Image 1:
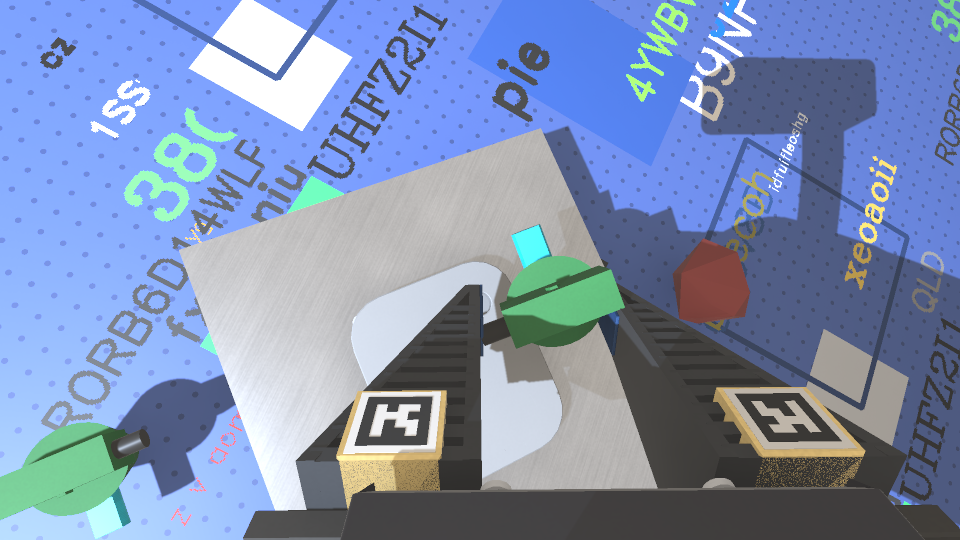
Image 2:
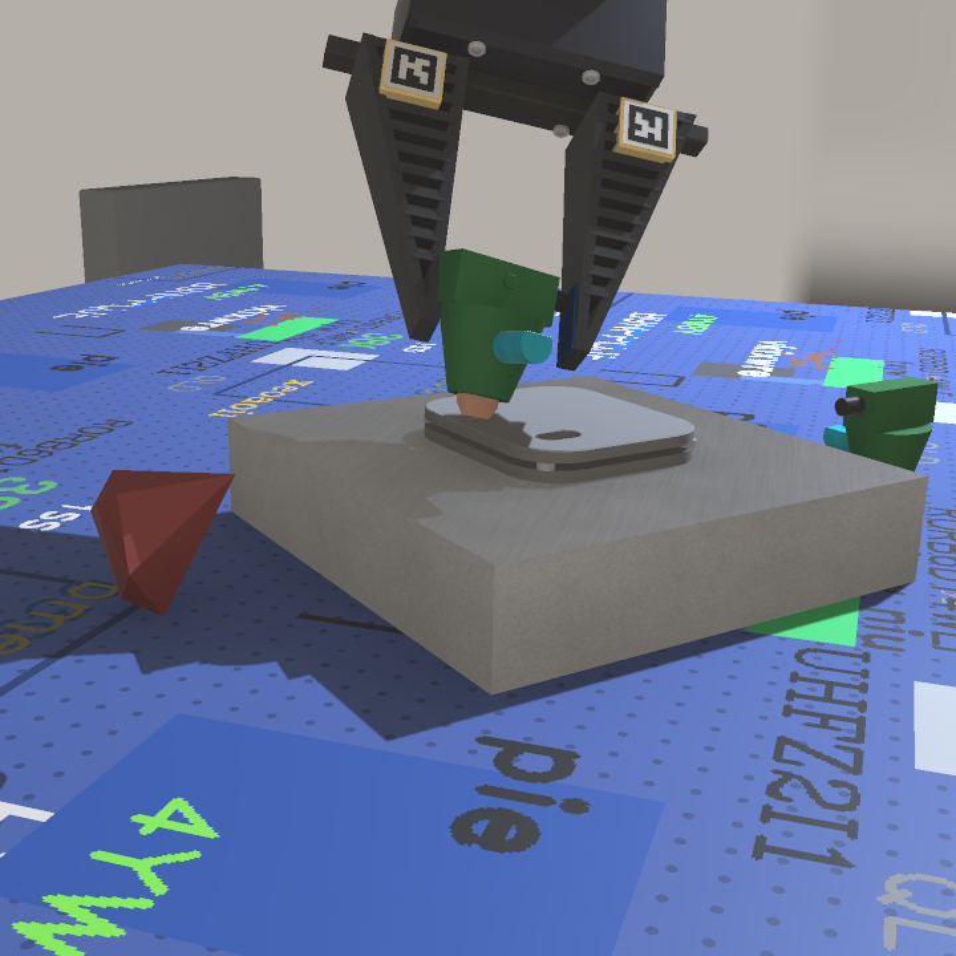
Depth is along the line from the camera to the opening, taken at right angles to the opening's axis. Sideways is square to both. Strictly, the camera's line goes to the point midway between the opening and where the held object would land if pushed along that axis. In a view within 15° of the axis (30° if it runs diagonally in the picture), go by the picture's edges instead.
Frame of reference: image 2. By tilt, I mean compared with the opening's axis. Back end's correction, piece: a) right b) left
b
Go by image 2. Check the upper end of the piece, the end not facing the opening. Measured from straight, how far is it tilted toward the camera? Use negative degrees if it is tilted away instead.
-17°
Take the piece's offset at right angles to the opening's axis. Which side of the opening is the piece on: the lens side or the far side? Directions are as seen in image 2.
the lens side
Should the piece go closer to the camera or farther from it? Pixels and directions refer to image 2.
Farther
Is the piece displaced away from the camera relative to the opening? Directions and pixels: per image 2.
No
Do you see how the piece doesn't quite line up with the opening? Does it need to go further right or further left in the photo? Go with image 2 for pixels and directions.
It needs to go further right.
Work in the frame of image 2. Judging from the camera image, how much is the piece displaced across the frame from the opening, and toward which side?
22.6 mm toward the left
